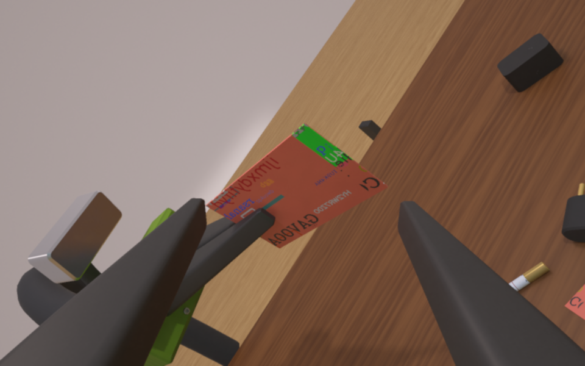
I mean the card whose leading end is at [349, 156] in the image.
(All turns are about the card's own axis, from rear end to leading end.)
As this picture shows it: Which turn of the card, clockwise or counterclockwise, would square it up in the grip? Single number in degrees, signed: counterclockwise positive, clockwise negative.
-5
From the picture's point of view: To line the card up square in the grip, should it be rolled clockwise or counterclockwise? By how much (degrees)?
clockwise, 5 degrees
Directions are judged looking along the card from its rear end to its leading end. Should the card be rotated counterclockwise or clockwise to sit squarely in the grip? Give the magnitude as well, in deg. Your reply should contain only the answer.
counterclockwise, 5 degrees
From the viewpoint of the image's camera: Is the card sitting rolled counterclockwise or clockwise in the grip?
counterclockwise
